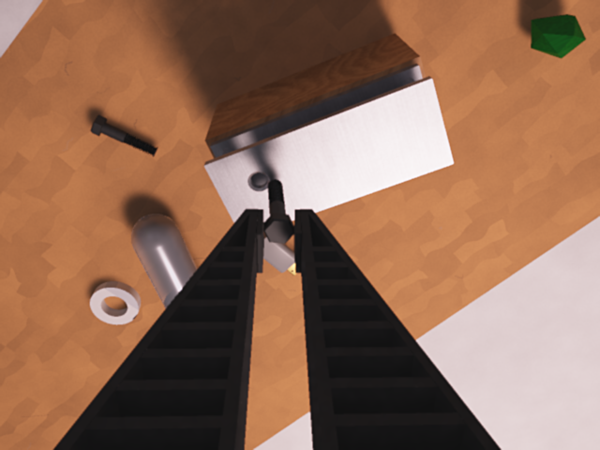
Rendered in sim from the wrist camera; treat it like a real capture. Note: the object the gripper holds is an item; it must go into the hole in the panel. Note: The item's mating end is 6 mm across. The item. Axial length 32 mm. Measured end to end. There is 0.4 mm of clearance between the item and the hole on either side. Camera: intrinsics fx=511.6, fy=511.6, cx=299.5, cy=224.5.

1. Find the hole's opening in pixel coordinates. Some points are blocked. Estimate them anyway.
(258, 181)
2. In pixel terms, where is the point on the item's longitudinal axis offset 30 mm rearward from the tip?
(279, 228)
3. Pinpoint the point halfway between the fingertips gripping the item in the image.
(279, 227)
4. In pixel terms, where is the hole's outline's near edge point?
(259, 173)
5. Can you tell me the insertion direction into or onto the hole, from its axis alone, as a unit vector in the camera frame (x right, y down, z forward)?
[-0.04, -0.51, 0.86]
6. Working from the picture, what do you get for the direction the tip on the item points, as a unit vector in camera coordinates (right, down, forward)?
[-0.09, -0.54, 0.84]
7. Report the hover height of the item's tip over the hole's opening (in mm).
3.7 mm
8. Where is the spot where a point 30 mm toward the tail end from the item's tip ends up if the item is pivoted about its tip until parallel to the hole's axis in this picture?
(274, 225)
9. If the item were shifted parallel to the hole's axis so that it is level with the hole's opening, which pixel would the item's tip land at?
(275, 181)
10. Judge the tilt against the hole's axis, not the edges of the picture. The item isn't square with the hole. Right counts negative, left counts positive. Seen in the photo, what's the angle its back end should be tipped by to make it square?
3°
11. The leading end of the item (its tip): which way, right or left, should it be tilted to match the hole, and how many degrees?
Right, 3°
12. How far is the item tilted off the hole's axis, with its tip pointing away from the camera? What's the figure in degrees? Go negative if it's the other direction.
-2
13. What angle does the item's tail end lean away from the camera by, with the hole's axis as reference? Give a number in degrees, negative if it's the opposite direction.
+2
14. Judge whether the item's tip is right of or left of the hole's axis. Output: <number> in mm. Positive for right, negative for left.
+6.2
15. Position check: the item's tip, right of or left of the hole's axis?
right
